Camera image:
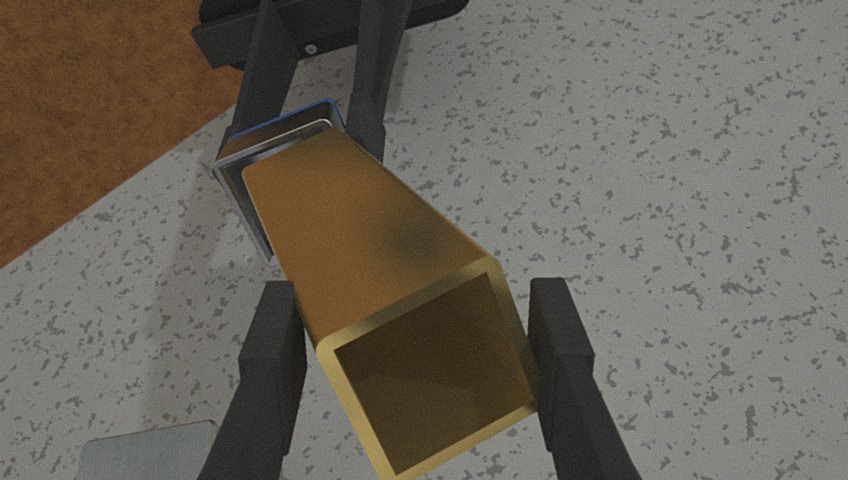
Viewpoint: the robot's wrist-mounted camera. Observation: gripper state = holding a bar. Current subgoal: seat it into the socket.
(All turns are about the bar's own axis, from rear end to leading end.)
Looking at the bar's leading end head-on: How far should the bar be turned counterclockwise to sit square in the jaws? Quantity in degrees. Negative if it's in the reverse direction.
+21

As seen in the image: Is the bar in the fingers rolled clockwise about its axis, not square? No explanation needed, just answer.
No
